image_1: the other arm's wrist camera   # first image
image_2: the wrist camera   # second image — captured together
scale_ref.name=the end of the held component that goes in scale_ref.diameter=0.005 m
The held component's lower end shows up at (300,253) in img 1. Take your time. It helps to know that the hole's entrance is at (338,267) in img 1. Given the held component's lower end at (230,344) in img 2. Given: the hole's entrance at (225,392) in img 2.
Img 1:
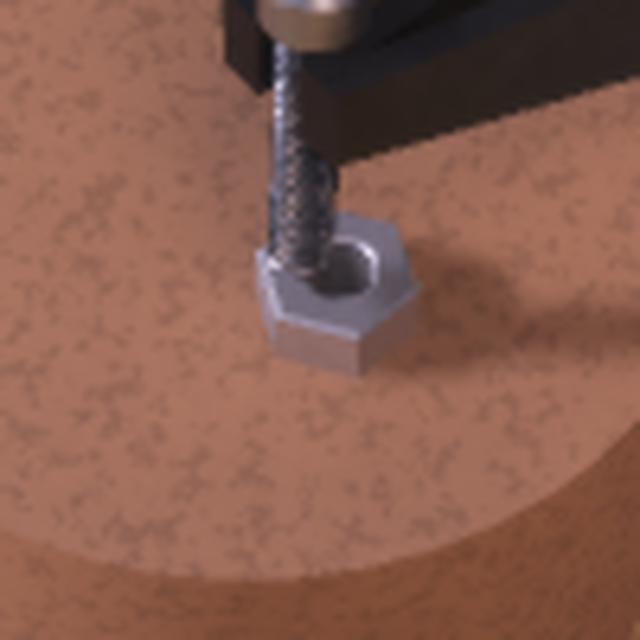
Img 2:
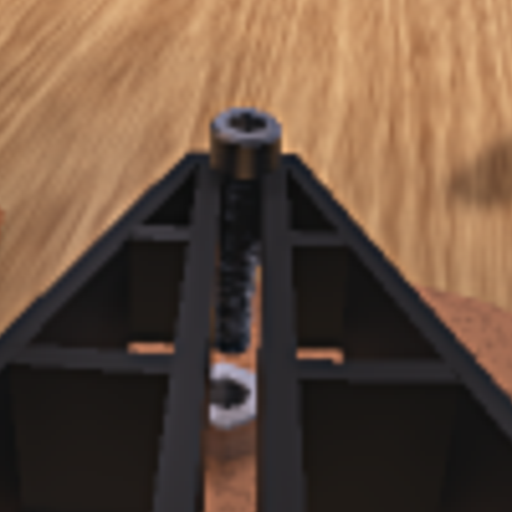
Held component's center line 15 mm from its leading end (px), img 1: (308,120)
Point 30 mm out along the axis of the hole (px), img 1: (346,12)
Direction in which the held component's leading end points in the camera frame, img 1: [-0.04, 0.68, 0.73]
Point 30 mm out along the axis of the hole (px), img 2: (235,176)
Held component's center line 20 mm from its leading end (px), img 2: (240,207)
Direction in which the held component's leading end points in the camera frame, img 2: [-0.07, 0.92, 0.39]
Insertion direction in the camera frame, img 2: [-0.05, 0.94, 0.34]
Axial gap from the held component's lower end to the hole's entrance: 4.7 mm
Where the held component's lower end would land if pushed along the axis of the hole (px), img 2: (228,374)
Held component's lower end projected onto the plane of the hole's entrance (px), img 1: (299,289)

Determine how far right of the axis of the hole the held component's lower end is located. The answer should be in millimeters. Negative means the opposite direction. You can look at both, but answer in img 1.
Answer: -2.9

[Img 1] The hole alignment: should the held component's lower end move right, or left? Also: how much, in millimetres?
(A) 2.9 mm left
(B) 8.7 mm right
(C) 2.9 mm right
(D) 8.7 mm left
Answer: C

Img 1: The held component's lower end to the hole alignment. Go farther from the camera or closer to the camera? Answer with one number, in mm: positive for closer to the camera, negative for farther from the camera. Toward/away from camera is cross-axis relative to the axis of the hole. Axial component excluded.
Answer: -2.1

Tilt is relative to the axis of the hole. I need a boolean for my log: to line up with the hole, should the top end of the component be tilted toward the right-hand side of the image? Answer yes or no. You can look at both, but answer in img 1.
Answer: no

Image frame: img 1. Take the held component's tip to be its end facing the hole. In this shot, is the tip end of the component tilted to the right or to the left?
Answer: It's tilted to the left.

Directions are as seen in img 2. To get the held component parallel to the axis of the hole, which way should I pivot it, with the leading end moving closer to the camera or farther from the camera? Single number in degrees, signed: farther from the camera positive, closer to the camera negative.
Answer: -3

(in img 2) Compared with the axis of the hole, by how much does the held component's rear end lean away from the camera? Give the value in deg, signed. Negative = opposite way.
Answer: -3

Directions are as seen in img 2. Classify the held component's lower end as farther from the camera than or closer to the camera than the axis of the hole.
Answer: Farther
